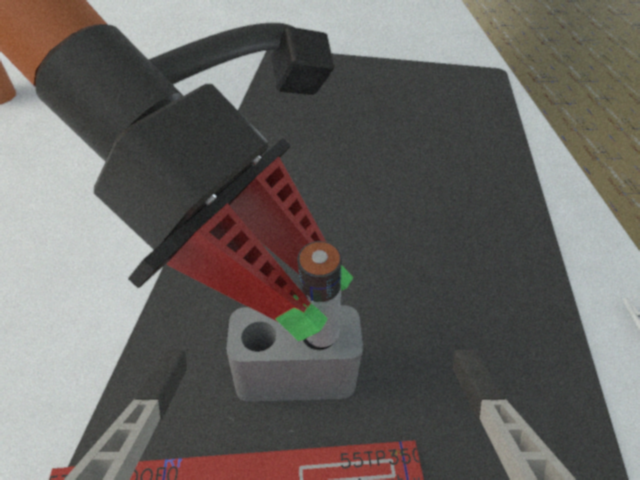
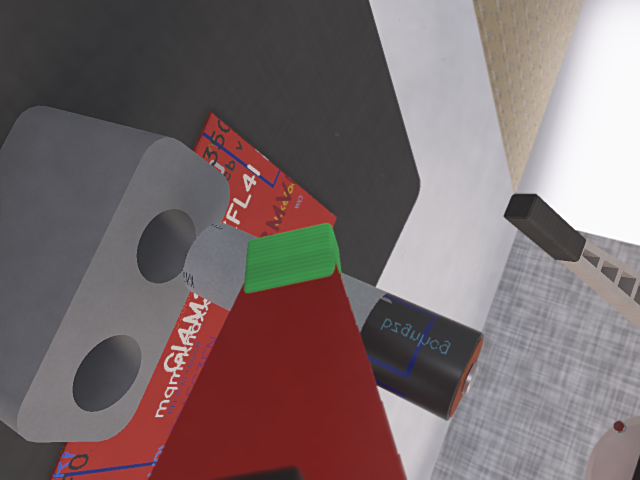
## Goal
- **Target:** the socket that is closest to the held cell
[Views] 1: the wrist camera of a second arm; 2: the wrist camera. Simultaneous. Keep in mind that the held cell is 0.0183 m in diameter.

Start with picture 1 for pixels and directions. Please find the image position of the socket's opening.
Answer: (318, 334)
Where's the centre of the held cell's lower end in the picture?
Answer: (322, 330)
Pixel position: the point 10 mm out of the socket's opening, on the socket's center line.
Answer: (319, 324)
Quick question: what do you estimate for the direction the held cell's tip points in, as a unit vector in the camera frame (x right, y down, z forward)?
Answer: [0.02, 0.62, 0.79]
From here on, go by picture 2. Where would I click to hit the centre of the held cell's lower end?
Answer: (209, 257)
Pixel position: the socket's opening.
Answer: (167, 246)
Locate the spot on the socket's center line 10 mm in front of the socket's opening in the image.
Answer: (197, 258)
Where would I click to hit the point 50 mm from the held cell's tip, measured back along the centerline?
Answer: (396, 344)
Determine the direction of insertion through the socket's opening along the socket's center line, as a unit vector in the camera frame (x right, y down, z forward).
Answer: [-0.84, -0.27, 0.47]
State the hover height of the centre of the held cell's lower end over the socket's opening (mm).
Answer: 10.0 mm
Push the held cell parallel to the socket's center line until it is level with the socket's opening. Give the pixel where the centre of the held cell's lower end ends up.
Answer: (179, 246)
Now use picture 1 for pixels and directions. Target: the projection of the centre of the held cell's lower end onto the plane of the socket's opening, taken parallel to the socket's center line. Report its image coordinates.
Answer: (321, 340)
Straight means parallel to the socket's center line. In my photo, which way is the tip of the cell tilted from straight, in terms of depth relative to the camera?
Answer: Away from the camera
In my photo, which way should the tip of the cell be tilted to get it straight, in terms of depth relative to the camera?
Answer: Toward the camera
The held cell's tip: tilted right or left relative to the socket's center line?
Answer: Right
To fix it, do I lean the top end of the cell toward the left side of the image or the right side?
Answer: Right side
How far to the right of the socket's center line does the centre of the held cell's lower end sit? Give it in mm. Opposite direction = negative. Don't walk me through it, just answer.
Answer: 1.6
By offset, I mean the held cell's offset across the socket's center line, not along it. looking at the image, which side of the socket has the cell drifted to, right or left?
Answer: right
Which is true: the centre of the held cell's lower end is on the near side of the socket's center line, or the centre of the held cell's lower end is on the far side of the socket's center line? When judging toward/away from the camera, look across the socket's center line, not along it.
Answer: Near side
